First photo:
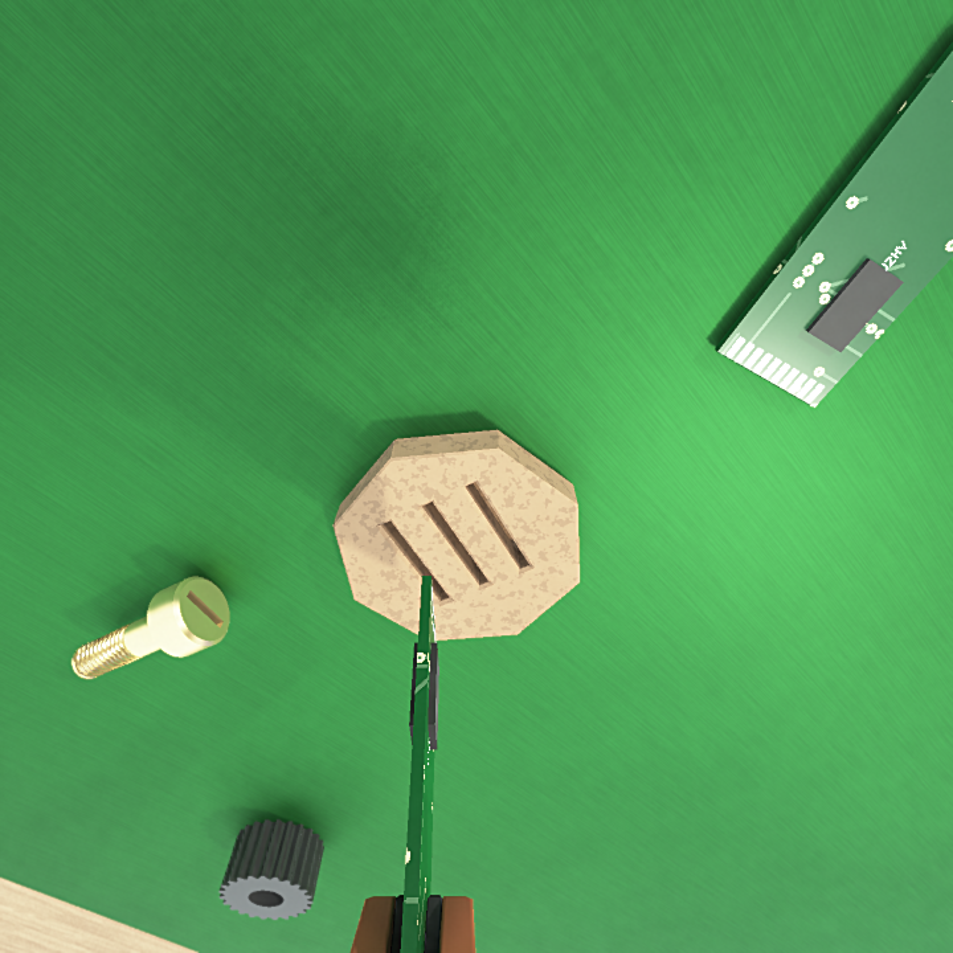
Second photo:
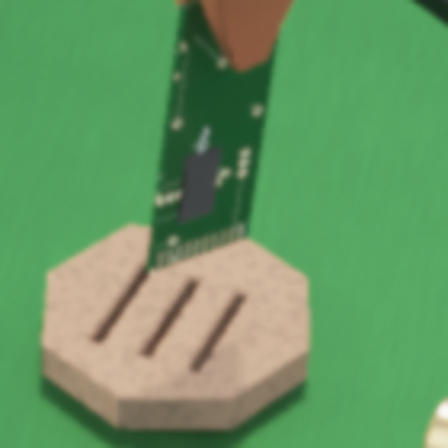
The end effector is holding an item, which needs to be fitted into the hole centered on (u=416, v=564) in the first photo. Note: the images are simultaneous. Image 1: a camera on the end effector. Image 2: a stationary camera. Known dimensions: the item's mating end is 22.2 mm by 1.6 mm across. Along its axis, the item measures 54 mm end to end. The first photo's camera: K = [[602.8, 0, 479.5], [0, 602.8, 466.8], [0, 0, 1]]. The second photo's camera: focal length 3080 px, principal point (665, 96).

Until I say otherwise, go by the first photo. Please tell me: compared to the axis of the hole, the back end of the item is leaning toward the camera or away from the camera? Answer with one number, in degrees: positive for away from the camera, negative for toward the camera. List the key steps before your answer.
If it were straight, the item would be seen about 46° from end-on
It's seen about 53° from end-on
Its back end leans 53 - 46 = 7° away from the camera, so its tip points toward the camera
=> 7
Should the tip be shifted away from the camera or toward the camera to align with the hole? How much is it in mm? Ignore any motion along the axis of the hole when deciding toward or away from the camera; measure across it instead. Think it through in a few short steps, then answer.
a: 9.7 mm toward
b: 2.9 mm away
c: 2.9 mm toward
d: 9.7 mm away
The first photo: tip at (430, 616), hole at (416, 564)
The second photo: tip at (196, 254), hole at (218, 329)
Let g be the gap along the axis, d the offset away from the first photo's camera, and s the offset to the right in the first photo
s ≈ 3.7 mm
In the first photo it looks 8.5 mm out along the axis: 0.66 g + 0.75 d - 0.02 s = 8.5
In the second photo it looks -4.4 mm across the axis (right is positive): 0.84 d - 0.54 s = -4.4
Solving: g = 16.2 mm, d = -2.9 mm
=> b
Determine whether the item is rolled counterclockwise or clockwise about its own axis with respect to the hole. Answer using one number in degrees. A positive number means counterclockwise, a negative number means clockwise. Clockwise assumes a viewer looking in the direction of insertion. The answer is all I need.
-28
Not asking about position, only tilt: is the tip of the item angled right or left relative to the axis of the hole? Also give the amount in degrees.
left, 3°
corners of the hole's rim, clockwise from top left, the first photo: (380, 527), (390, 522), (449, 599), (440, 603)
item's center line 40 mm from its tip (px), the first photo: (419, 881)
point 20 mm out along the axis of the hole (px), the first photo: (405, 641)
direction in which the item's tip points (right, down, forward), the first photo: [-0.03, -0.64, 0.77]
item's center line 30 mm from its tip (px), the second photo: (217, 111)
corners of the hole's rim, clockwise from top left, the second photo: (237, 290), (248, 293), (199, 370), (187, 367)
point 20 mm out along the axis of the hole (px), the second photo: (222, 245)
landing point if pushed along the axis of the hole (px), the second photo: (194, 323)
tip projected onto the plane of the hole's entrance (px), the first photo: (435, 555)
